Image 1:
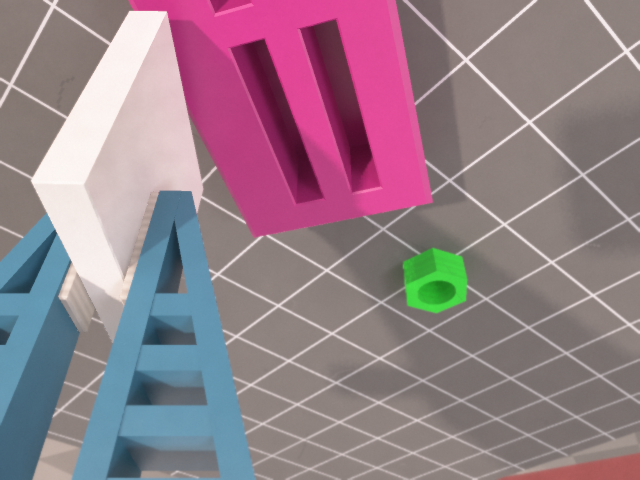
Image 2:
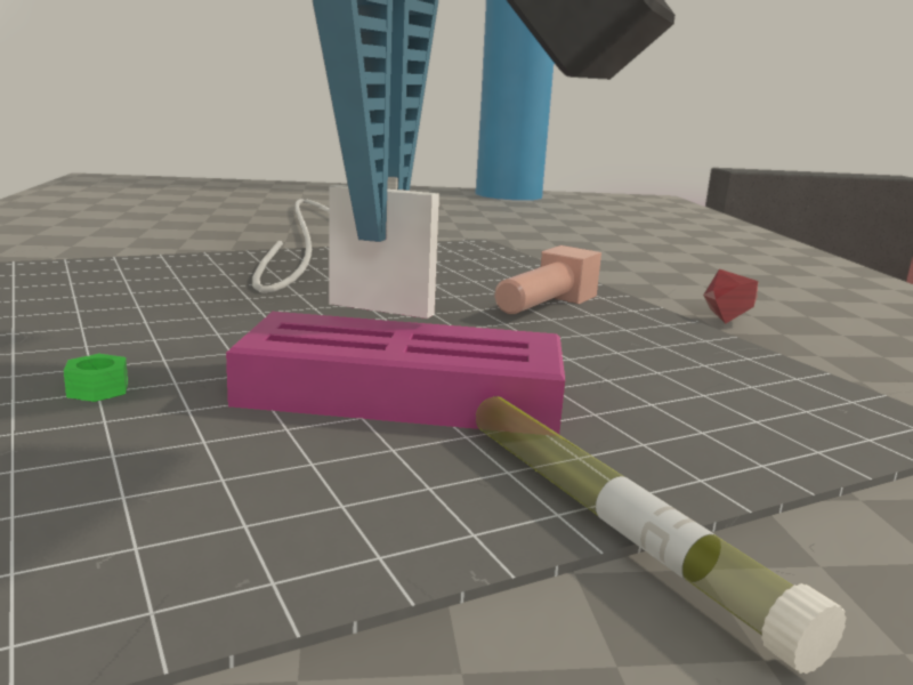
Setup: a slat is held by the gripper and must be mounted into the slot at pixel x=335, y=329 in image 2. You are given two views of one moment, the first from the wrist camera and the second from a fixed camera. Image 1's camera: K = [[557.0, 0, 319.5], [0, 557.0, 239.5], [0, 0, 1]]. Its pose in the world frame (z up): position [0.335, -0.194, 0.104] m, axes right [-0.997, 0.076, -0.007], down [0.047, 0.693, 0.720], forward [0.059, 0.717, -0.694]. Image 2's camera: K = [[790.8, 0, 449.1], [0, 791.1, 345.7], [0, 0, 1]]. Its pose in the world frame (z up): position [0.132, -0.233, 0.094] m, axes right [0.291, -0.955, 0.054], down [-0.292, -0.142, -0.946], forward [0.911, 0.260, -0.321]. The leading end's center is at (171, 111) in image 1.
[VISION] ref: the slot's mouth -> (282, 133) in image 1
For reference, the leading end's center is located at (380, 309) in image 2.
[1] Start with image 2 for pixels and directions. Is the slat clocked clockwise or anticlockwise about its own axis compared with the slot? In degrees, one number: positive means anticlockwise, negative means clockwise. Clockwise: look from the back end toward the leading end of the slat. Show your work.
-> Across its leading end, its midline runs from (333, 302) to (430, 316)
Matched to the slot, that would run from (327, 305) to (434, 313)
So it's rolled about 16° clockwise
Answer: -16
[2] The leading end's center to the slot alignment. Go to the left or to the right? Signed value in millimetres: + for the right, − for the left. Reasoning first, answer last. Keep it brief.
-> Leading end at (380, 309), slot at (335, 329)
Gap along the axis ≈ 2.9 mm
Pushed straight in, it lands at (380, 318)
Its miss has a component of 44.9 px to the right
Scale that way ≈ 3.15 px/mm
Offset = 44.9 / 3.15 = 14.3 mm
Answer: -14.3
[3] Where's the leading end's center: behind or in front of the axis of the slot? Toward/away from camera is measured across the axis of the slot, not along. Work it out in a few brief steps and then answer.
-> Image 2: leading end at (380, 309), slot at (335, 329)
Image 1: leading end at (171, 111), slot at (282, 133)
Let g be the gap along the axis, d the offset away from image 2's camera, and s the offset to the right in image 2
s ≈ 14.3 mm
In image 2 it looks 6.8 mm out along the axis: 0.95 g + 0.31 d - 0.01 s = 6.8
In image 1 it looks -19.3 mm across the axis (right is positive): -0.83 d - 0.56 s = -19.3
Solving: g = 2.9 mm, d = 13.6 mm
Answer: behind
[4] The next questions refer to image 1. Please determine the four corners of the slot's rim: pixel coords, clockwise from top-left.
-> (229, 49), (264, 40), (323, 199), (296, 205)
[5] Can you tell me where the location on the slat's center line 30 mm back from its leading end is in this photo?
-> (125, 238)
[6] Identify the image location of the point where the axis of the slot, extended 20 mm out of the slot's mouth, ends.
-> (275, 206)
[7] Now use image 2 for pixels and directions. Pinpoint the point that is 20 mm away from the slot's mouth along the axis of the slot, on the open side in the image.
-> (336, 266)
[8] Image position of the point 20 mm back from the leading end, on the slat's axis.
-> (382, 249)
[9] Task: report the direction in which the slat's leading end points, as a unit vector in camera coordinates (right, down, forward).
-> [-0.04, 0.95, 0.29]
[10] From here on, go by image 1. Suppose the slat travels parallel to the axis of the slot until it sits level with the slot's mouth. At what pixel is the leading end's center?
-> (174, 101)
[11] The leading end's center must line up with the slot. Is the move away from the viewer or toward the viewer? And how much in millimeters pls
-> away, 0.9 mm
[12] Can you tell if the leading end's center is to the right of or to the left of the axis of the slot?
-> left
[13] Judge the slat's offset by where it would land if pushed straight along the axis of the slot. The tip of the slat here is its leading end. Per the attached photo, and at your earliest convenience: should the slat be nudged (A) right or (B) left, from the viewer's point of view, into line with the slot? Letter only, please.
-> A
